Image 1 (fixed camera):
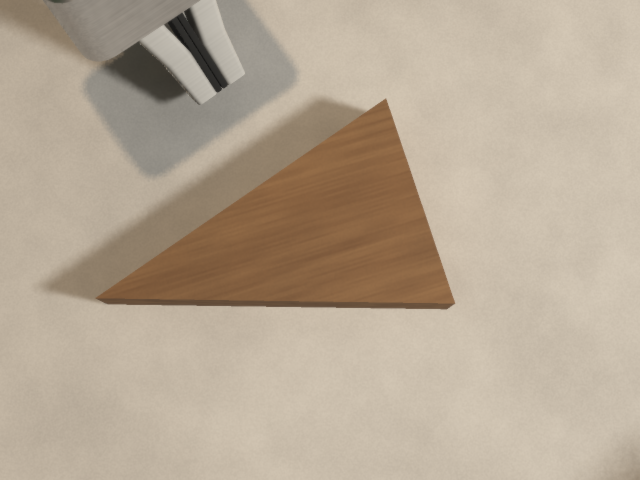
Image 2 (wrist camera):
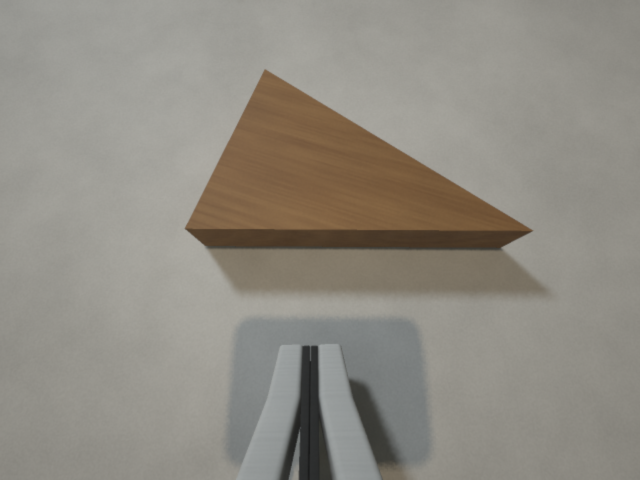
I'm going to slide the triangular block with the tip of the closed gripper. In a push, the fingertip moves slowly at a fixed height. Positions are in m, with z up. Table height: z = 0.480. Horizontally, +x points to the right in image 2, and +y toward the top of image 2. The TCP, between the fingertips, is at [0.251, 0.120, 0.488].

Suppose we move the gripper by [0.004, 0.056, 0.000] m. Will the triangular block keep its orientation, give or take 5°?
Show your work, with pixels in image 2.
The push goes from [310, 356] to [322, 202].
In image 2, it goes mostly up.
The center of mass is at [323, 182].
The push's line passes through the center of mass.
Pushing up, through the center of mass, slides it with almost no turn.
Answer: Yes

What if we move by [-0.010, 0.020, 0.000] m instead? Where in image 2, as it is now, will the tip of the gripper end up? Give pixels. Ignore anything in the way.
[281, 294]

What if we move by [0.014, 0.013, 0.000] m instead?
[353, 317]

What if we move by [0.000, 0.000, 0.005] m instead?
[310, 357]

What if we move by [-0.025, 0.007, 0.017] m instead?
[221, 334]
